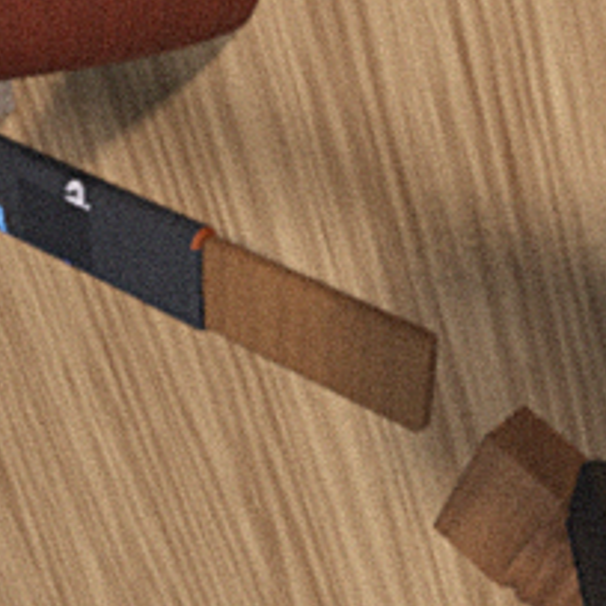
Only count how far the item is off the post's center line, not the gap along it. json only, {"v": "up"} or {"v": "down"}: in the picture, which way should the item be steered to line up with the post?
{"v": "up"}
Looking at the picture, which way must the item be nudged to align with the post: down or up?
Up
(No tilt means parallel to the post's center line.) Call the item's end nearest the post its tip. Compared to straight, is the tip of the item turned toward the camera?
Yes
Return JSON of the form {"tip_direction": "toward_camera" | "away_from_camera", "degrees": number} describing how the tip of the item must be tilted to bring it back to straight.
{"tip_direction": "away_from_camera", "degrees": 13}
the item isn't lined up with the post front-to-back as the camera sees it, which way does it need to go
back, away from the camera
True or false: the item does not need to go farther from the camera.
False
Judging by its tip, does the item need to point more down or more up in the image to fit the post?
down
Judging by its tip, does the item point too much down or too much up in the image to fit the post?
up
